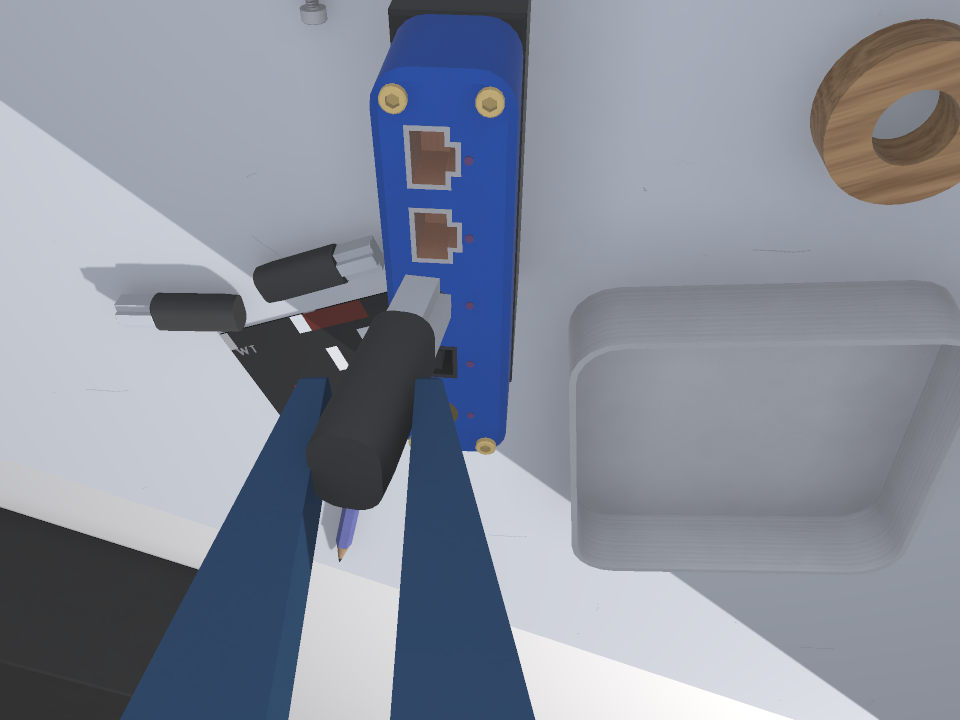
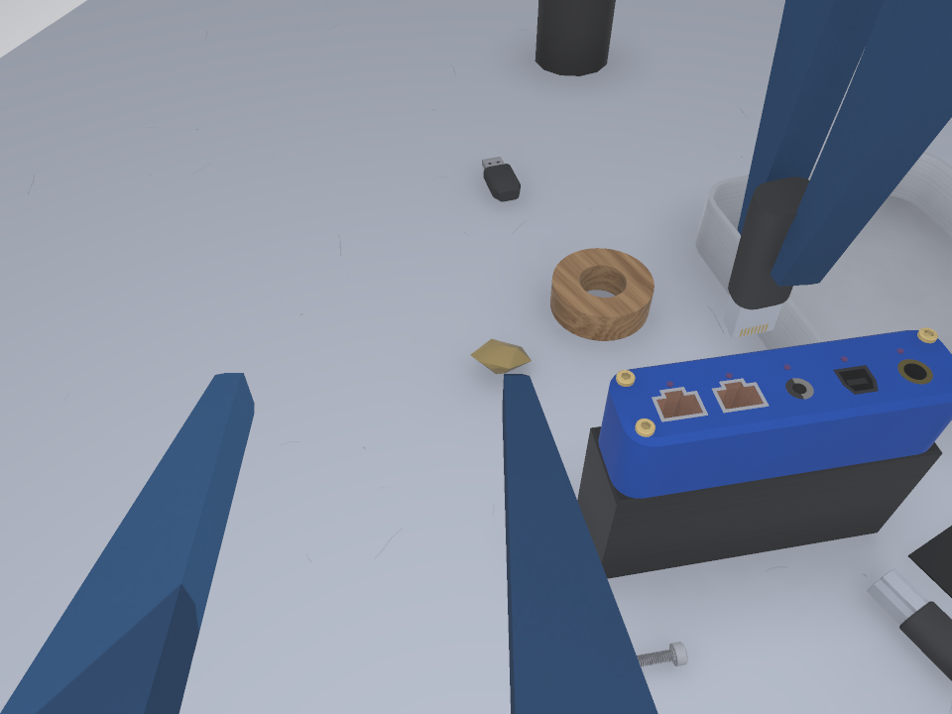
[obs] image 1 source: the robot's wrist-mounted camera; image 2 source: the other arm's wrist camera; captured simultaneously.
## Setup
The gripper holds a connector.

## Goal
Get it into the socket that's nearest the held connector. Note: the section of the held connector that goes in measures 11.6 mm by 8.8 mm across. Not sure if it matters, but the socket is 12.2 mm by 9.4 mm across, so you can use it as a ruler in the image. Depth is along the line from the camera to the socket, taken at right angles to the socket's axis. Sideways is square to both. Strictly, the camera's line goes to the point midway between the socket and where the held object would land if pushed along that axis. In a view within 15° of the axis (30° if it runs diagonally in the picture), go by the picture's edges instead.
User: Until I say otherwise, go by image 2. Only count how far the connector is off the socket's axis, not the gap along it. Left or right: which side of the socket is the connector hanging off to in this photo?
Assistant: left
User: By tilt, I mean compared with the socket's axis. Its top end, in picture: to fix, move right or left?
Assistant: right
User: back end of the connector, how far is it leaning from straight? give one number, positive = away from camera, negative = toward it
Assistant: -9°
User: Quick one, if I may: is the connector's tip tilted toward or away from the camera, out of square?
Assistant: Away
